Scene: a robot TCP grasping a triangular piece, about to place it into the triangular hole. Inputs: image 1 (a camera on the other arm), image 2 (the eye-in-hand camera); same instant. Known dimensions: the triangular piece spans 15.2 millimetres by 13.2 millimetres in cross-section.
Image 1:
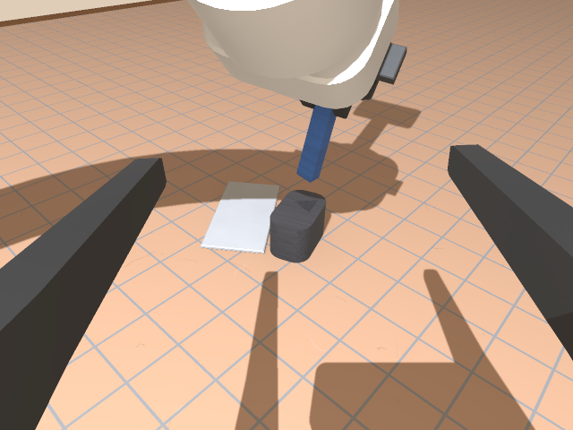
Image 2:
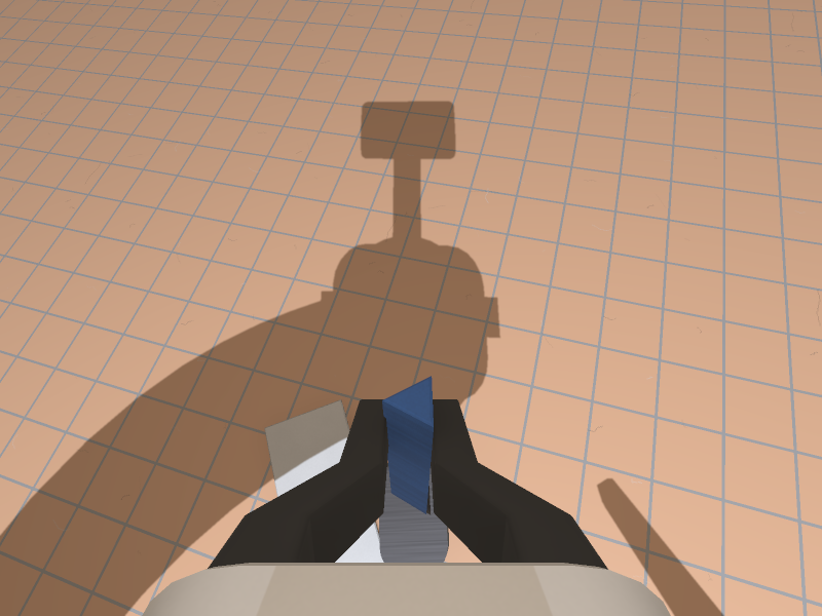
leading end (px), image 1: [308, 178]
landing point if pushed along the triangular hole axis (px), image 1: [306, 204]
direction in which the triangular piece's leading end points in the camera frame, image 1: [-0.24, 0.90, 0.36]
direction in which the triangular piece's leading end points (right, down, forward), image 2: [0.00, 0.67, 0.74]
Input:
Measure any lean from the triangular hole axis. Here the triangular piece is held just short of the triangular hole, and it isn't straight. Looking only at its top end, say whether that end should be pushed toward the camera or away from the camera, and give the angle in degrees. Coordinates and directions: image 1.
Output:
Toward the camera, 14°
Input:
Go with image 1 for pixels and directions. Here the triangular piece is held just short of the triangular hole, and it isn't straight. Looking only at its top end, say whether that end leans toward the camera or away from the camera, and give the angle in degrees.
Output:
Away from the camera, 14°
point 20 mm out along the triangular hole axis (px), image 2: [414, 493]
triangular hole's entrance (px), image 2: [418, 494]
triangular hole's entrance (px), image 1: [307, 204]
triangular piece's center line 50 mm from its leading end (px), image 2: [415, 435]
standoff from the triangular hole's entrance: 19.9 mm
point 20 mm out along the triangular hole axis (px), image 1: [308, 178]
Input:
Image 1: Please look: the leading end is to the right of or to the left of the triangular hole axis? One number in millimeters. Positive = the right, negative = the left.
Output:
-0.1
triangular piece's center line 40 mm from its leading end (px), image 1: [325, 117]
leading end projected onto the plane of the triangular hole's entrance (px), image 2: [418, 495]
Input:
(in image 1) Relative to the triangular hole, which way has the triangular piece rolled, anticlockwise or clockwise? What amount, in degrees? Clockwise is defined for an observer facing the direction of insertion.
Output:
clockwise, 1°
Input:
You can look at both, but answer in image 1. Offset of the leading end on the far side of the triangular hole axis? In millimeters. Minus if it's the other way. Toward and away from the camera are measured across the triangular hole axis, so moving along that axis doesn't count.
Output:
0.0
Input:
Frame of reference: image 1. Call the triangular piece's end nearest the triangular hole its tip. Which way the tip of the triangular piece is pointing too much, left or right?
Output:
It points too much to the left.
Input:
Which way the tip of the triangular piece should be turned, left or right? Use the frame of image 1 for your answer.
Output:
It should be turned to the right.
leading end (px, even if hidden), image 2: [414, 494]
